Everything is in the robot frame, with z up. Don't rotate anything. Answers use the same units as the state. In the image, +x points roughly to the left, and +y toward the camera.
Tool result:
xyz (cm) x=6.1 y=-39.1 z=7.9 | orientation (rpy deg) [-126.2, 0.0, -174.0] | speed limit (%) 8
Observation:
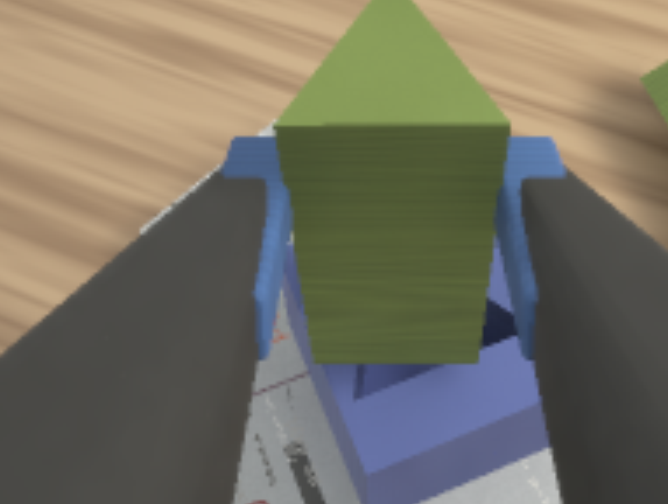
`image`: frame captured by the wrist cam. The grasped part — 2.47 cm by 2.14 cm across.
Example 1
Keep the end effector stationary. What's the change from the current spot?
x=0.0 y=0.0 z=0.0
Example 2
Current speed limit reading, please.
8%
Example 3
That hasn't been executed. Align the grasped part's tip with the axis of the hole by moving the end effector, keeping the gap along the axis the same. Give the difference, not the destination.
x=-0.4 y=-0.2 z=0.0
